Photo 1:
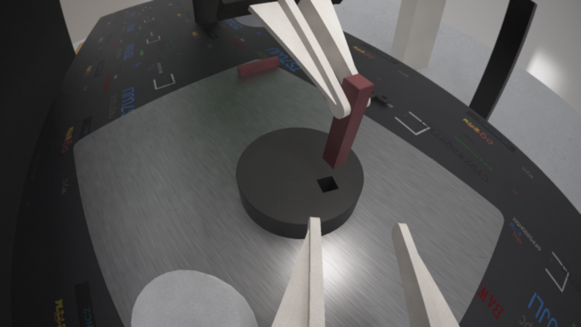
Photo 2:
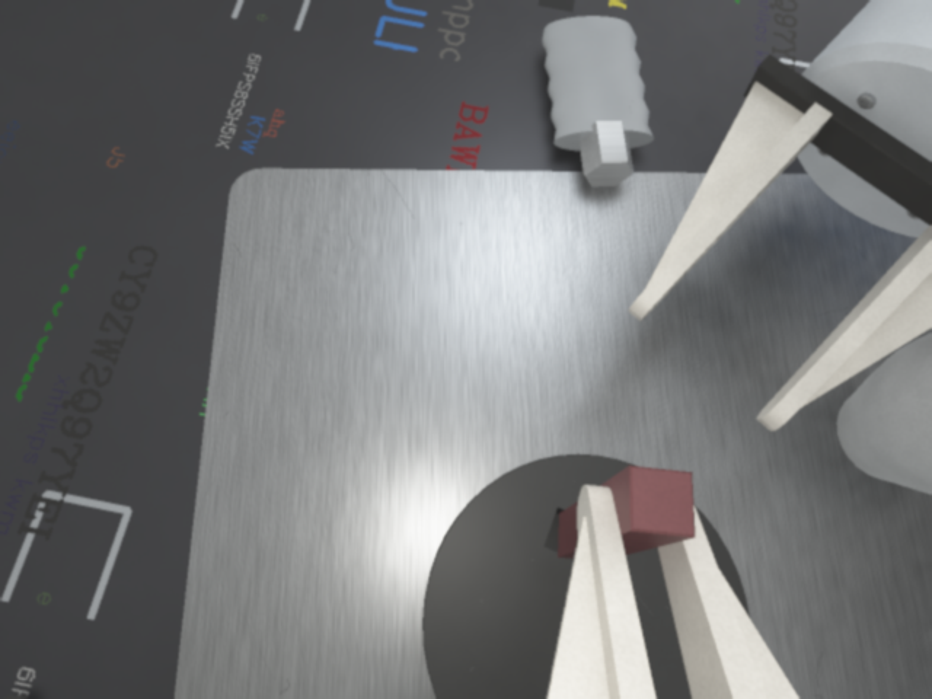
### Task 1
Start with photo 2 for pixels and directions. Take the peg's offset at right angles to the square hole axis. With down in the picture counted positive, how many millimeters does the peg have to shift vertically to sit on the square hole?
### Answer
-0.8 mm

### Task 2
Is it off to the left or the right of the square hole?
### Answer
left

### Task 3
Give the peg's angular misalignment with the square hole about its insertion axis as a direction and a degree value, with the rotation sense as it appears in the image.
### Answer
anticlockwise 17 deg

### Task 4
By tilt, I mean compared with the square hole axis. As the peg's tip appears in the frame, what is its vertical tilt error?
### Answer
Tip tilted down

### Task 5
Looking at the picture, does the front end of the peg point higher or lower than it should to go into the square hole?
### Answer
lower
